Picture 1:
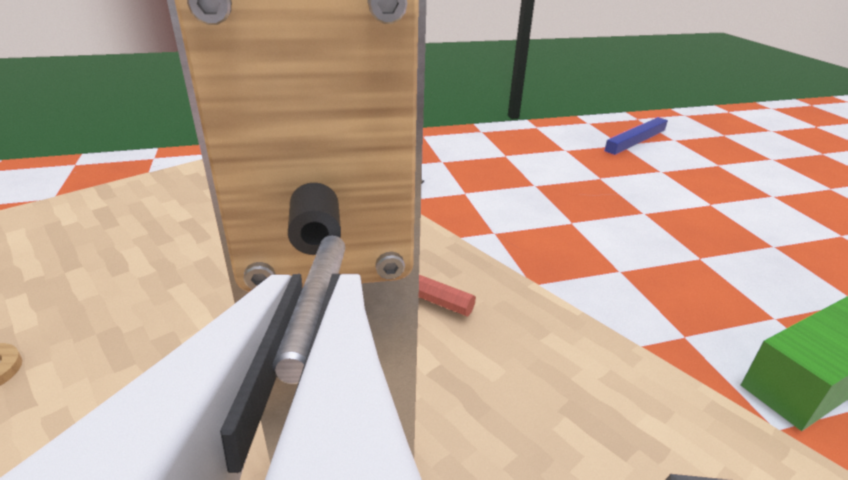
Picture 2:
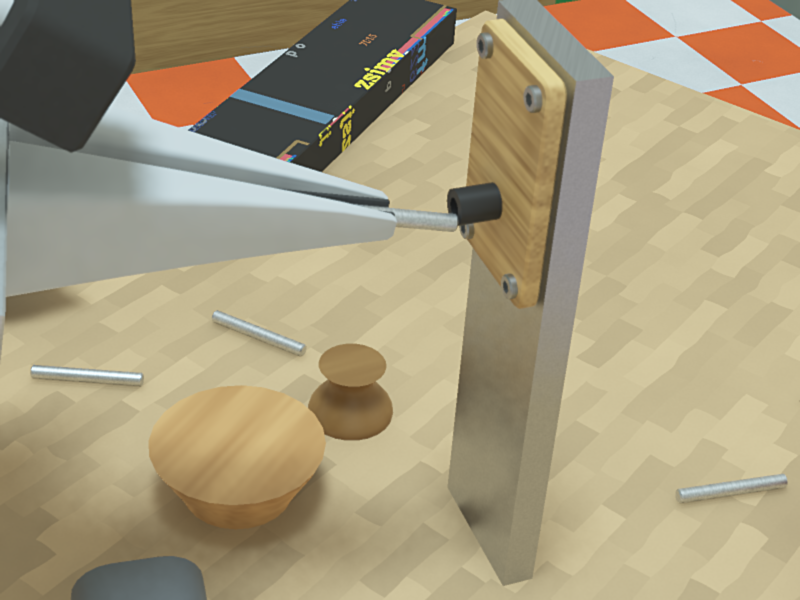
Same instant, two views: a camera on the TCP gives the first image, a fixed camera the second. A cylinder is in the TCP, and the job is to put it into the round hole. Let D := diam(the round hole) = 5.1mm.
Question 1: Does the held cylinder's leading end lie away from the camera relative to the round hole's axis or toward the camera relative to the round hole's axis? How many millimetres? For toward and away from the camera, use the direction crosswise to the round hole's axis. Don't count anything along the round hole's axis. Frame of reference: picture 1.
away, 2.5 mm

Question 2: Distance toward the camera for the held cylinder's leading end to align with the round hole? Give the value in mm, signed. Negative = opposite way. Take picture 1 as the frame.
+2.5

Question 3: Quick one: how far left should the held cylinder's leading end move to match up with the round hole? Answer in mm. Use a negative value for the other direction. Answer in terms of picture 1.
+3.3

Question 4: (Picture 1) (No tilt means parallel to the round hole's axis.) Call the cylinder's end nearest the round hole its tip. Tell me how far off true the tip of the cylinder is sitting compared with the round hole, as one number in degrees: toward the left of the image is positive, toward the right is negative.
-9°

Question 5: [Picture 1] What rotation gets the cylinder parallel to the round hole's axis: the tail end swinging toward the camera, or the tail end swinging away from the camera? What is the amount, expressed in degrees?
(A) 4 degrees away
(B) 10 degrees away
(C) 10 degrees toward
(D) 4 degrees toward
B

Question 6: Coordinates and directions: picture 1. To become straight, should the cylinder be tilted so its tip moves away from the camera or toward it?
It should be tilted so its tip moves toward the camera.
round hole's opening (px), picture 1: (314, 233)
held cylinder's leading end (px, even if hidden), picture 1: (333, 246)
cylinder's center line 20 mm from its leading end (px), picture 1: (315, 298)
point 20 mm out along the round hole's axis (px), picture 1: (315, 303)
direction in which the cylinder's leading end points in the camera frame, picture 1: [-0.03, -0.38, 0.92]
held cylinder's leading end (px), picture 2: (455, 223)
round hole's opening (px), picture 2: (454, 207)
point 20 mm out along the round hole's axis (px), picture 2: (379, 219)
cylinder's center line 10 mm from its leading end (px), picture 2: (418, 219)
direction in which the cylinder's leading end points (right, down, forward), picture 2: [0.95, 0.07, 0.31]
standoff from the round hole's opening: 0.6 mm
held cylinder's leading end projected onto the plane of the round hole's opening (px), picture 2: (457, 222)
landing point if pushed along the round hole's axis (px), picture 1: (333, 244)
